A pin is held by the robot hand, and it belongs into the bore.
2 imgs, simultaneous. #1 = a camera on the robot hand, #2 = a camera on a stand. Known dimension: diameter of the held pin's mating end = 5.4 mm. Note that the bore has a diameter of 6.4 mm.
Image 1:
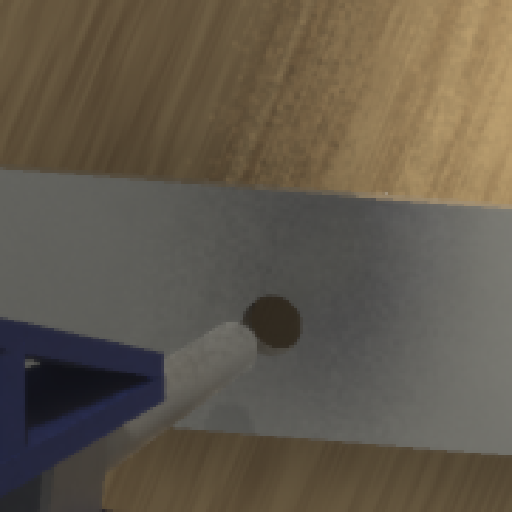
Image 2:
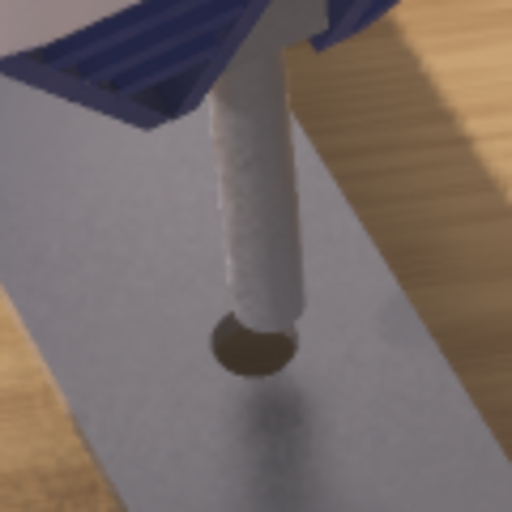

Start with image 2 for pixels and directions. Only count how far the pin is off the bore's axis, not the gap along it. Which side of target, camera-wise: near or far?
Near.
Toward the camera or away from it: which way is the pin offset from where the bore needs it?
Toward
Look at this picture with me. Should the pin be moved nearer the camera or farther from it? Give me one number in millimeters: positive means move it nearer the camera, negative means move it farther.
-1.3 mm
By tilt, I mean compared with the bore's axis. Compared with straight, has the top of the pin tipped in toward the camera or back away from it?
It has tipped 2 degrees in toward the camera.
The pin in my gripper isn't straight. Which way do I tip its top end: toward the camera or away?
Away from the camera.
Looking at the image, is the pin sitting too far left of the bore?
No
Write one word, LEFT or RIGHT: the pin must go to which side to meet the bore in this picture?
LEFT
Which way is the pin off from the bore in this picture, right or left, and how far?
Right, 1.2 mm
